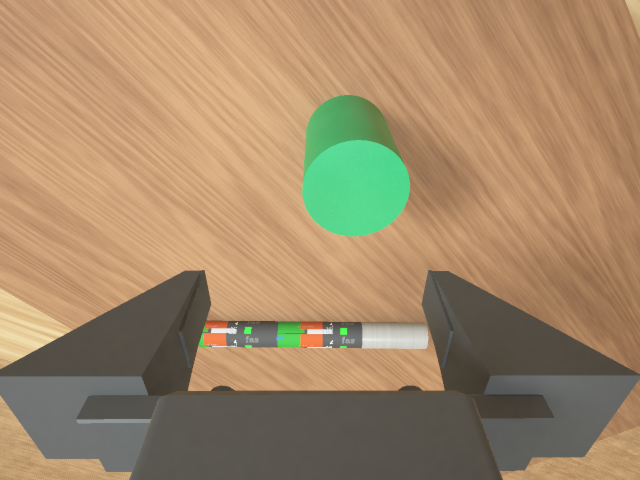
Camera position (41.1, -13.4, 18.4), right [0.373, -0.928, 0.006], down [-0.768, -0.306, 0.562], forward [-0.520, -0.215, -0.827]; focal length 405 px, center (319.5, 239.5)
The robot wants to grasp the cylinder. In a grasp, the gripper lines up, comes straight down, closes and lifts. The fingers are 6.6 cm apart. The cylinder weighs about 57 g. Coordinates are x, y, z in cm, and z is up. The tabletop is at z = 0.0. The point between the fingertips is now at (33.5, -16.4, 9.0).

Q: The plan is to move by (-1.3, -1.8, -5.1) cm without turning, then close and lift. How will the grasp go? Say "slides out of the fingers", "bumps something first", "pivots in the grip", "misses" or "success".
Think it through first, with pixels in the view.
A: Open fingertips: (269, 243) and (420, 243)
Their height above the table: 3.9 cm
Way in: clear.
Between the pads: nothing. They close 0.8 cm to the side of it.
Answer: misses

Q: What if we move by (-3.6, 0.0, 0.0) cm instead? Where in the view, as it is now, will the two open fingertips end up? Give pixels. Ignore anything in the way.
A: (184, 360) and (372, 359)

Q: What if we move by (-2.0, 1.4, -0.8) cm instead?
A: (159, 301) and (353, 301)

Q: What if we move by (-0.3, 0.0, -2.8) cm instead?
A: (223, 242) and (403, 242)

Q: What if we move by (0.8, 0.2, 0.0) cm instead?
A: (206, 266) and (431, 266)

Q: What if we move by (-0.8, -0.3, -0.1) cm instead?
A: (213, 304) and (420, 304)

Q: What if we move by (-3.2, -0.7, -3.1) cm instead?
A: (224, 296) and (384, 296)

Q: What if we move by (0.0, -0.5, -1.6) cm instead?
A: (231, 260) and (426, 260)
